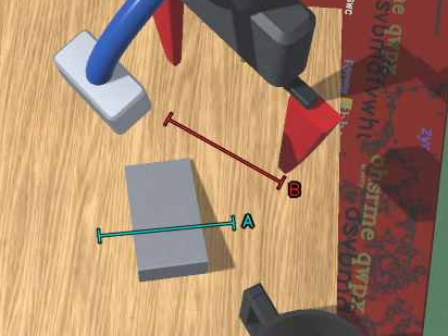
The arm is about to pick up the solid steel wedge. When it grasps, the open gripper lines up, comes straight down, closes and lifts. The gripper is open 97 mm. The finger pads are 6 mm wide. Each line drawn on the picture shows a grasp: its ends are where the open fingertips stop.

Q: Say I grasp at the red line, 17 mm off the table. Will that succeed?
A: No
